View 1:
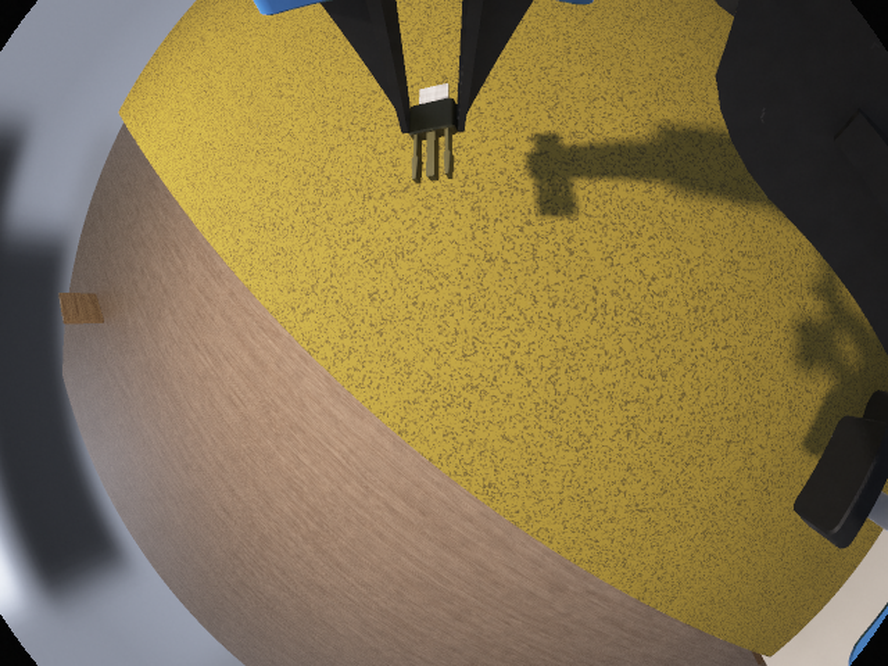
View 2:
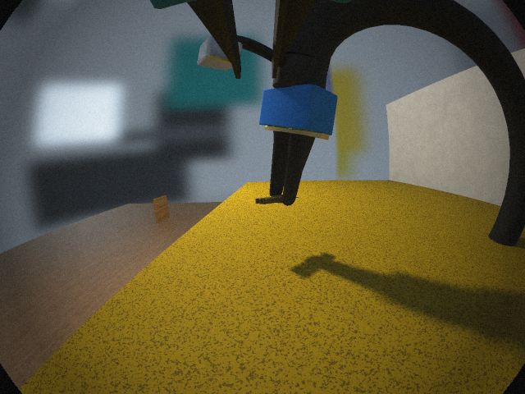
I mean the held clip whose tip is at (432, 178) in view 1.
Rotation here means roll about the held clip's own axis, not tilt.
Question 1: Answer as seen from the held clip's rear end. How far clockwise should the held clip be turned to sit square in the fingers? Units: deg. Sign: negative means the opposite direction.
-19

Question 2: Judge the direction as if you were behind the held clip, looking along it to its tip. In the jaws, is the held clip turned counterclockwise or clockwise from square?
Clockwise

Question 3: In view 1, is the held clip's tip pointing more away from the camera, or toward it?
Toward

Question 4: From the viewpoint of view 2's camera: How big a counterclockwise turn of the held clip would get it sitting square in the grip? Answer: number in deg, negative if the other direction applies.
-19
